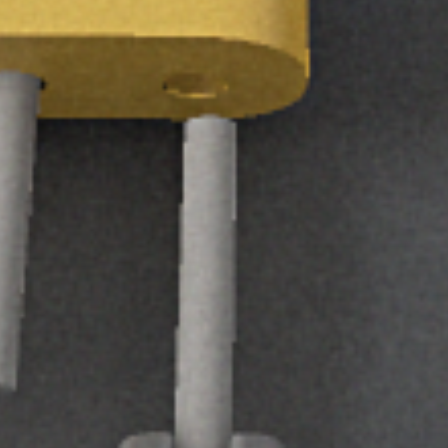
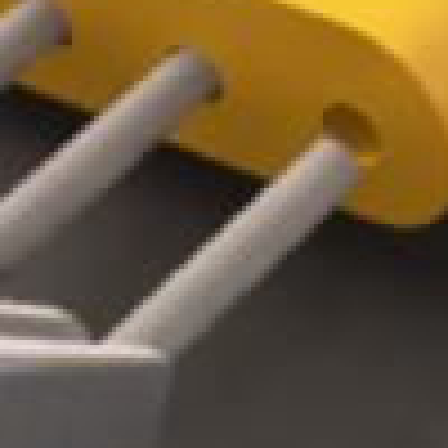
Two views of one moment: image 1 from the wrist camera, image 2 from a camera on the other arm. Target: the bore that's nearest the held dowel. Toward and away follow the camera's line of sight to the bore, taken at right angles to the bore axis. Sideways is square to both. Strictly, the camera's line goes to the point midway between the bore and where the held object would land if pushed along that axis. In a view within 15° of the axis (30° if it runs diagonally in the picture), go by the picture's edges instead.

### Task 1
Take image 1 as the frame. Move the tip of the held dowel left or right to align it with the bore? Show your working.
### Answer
Tip at x=210, y=125, bore at x=195, y=85
Gap along the axis ≈ 4.7 mm
Pushed straight in, it lands at x=211, y=85
Its miss has a component of 16.3 px right
Scale that way ≈ 9.1 px/mm
Offset = 16.3 / 9.1 = 1.8 mm
Final answer: left
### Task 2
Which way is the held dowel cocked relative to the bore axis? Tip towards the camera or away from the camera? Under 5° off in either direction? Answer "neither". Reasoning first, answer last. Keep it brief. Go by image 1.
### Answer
If it were straight, the held dowel would be seen about 70° from end-on
It's seen about 70° from end-on
Its rear end leans 70 - 70 = 0°
Final answer: neither
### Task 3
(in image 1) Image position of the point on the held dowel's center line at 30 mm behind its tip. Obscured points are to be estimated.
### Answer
x=203, y=411
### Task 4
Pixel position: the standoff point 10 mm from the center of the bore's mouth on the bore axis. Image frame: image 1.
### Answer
x=192, y=173
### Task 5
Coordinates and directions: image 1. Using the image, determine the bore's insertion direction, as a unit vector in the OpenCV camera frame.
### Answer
[0.00, -0.89, 0.46]
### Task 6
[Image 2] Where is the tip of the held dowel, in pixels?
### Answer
x=337, y=163
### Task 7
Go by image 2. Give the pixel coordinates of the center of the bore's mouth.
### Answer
x=351, y=132
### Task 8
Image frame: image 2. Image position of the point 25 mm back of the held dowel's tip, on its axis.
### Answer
x=174, y=316
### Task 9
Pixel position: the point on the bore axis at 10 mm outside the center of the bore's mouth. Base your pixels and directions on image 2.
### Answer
x=289, y=190
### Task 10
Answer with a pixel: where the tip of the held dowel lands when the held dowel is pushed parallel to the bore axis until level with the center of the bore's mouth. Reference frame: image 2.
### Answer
x=366, y=137
